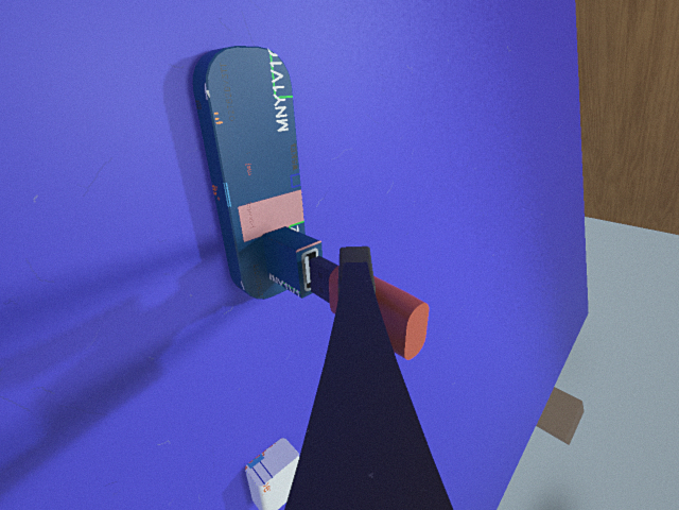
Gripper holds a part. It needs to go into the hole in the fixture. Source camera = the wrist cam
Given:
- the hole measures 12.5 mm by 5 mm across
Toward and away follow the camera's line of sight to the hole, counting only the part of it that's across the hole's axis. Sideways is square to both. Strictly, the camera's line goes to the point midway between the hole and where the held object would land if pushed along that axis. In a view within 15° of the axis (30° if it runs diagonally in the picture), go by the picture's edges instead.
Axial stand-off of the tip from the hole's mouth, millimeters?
3 mm

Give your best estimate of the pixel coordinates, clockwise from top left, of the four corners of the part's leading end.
(308, 259), (319, 254), (320, 286), (310, 292)

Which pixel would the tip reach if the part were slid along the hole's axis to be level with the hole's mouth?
(309, 270)

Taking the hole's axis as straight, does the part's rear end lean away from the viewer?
yes

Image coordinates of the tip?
(314, 273)

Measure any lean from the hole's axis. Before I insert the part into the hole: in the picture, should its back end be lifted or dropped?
Lifted

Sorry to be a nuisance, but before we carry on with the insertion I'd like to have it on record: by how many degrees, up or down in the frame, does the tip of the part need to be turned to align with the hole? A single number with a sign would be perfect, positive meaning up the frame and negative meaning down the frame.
-2°

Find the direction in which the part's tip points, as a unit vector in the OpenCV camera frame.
[-0.68, -0.32, 0.65]

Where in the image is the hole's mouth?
(311, 269)
